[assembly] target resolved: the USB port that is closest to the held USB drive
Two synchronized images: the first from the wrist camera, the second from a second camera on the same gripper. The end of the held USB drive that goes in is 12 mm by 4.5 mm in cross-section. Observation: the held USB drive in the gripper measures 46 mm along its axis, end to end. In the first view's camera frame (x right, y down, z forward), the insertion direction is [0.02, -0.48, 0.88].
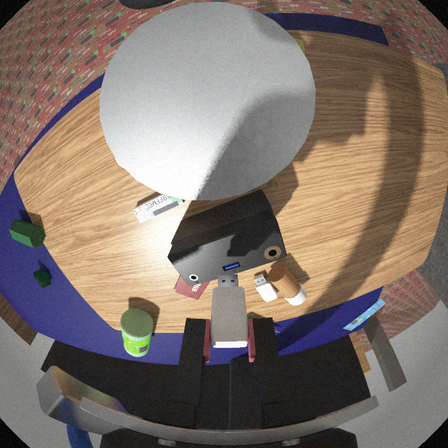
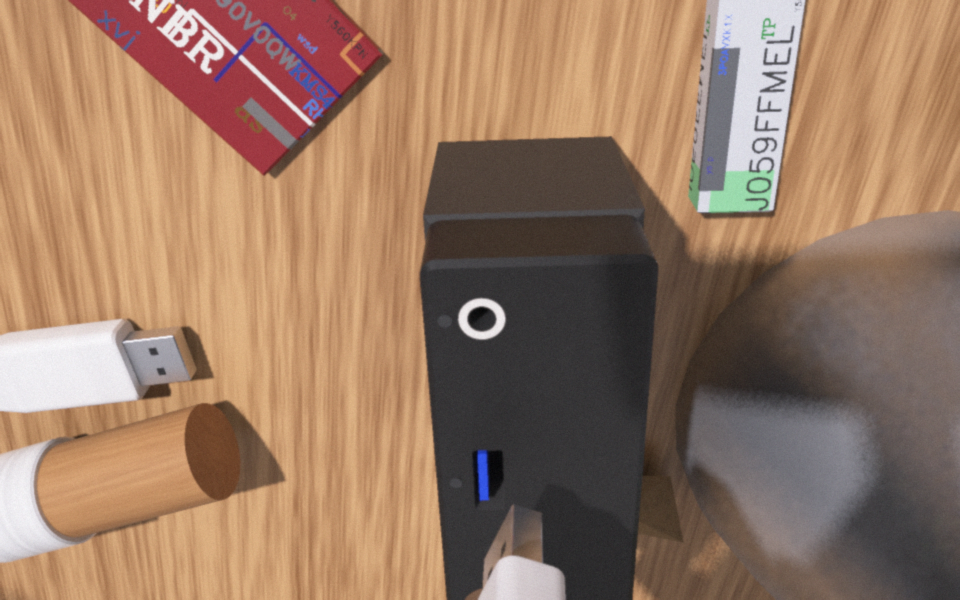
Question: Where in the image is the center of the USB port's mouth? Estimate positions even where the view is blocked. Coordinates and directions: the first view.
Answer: (231, 266)

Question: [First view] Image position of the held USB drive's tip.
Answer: (228, 276)

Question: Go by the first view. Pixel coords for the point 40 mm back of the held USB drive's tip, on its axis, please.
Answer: (229, 334)

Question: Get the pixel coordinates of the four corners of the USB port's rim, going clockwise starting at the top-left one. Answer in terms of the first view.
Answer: (221, 266), (238, 261), (240, 266), (224, 271)

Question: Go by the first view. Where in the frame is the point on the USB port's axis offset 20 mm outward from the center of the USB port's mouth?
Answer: (231, 288)

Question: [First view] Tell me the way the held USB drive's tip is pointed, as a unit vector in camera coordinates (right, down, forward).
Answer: [0.00, -0.51, 0.86]

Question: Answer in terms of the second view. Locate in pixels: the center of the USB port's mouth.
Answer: (488, 480)

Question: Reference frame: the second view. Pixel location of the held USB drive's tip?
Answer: (512, 536)

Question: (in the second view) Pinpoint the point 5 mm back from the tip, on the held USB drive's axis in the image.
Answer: (512, 562)

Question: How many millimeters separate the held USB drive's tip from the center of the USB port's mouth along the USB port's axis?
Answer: 13 mm

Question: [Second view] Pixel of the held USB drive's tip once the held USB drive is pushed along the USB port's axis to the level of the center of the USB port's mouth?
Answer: (510, 475)

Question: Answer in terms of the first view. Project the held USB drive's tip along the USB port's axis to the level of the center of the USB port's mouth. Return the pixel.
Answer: (228, 263)

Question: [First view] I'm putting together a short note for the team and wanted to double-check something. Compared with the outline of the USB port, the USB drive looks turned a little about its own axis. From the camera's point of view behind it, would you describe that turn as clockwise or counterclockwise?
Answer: Clockwise

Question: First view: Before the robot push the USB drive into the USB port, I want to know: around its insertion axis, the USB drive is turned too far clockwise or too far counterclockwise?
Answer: Too far clockwise

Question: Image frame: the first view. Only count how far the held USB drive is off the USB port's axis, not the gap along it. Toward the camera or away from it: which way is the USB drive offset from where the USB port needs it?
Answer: Toward

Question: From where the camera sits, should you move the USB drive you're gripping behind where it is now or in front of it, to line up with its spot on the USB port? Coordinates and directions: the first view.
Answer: Behind

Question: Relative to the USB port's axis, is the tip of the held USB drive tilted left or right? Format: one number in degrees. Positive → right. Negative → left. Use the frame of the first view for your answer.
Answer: -1

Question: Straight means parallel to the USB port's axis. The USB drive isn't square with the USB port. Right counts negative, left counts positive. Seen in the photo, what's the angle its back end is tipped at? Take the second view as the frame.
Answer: 2°

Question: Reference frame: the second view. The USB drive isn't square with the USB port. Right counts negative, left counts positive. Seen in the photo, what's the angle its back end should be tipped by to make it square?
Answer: -2°

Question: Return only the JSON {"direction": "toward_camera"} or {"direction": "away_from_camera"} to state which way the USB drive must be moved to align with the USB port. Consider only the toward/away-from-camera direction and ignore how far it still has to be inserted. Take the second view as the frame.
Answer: {"direction": "away_from_camera"}
